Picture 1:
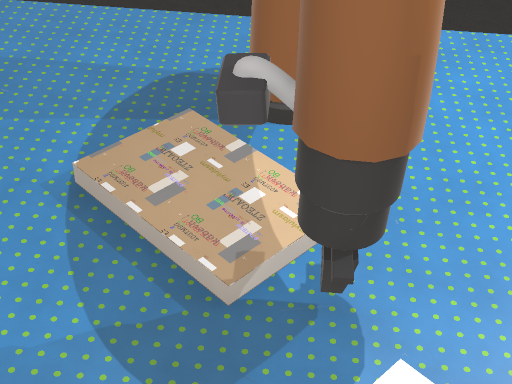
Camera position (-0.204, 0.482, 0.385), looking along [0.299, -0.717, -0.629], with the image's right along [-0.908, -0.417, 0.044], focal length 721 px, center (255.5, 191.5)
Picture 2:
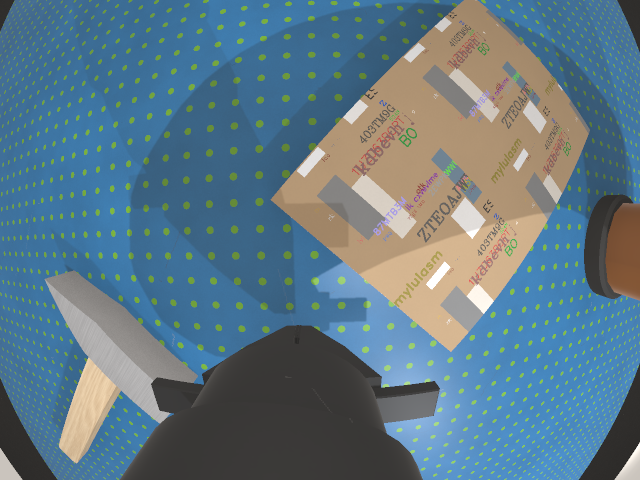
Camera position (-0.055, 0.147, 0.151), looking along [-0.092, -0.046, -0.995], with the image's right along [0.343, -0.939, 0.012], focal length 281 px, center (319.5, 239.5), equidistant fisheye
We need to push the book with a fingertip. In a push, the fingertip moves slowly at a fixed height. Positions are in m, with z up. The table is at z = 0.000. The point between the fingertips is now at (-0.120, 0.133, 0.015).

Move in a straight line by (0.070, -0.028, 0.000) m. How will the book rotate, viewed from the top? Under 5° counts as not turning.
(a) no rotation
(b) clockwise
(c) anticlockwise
a

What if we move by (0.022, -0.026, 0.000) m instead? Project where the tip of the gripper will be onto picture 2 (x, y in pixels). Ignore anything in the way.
(361, 316)

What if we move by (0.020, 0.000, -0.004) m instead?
(312, 301)
